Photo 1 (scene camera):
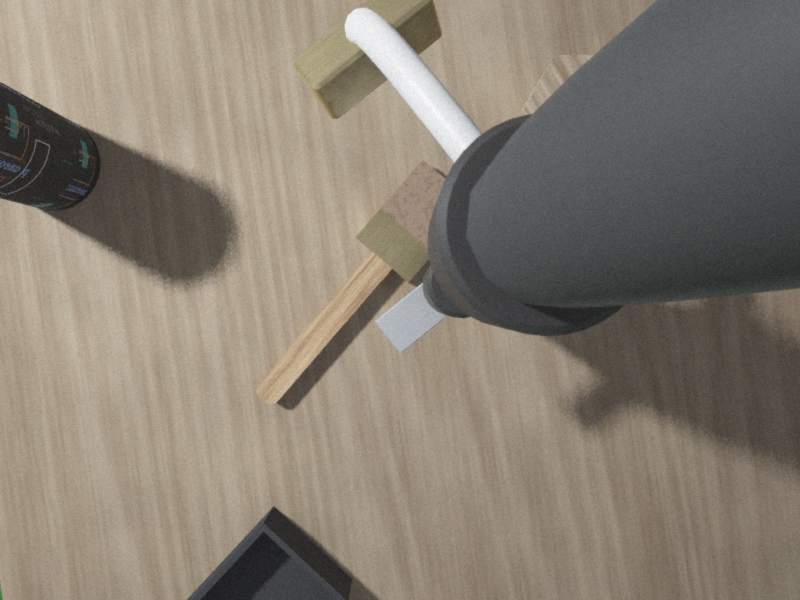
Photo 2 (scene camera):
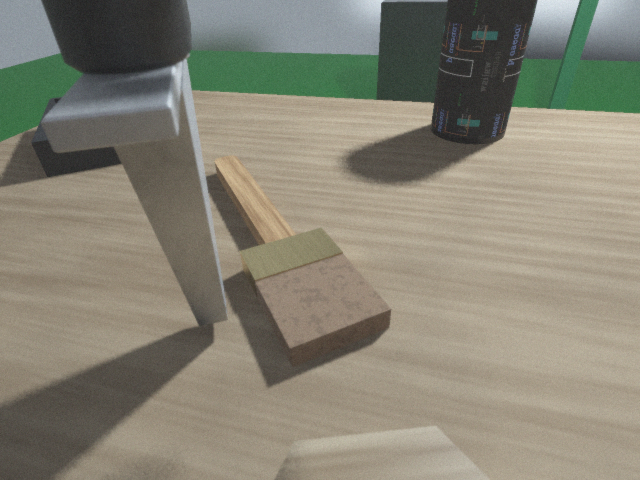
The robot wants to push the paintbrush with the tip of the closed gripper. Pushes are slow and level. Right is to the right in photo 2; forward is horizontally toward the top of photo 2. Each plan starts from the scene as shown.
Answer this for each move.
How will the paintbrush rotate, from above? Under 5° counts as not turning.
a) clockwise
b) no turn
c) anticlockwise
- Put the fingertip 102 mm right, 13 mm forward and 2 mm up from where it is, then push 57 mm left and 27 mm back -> a
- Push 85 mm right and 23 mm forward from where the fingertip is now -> c
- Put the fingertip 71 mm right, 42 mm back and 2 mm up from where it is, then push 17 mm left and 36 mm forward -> b
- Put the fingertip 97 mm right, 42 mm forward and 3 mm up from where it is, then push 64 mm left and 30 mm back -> a
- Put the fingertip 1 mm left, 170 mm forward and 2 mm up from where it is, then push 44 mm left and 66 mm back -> c
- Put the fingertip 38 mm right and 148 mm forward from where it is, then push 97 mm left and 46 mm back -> c
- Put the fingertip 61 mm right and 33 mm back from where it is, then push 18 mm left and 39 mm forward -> b
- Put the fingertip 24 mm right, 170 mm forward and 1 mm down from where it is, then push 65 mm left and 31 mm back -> c
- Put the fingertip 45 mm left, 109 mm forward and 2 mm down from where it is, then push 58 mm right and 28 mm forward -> a
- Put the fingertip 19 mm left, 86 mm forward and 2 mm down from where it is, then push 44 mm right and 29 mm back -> a
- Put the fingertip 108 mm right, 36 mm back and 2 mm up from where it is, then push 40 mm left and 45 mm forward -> b
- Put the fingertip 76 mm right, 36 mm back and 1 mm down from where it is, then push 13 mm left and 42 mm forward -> b
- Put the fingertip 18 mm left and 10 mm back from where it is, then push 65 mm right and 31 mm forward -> c
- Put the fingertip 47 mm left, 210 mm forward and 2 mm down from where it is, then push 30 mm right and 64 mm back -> b
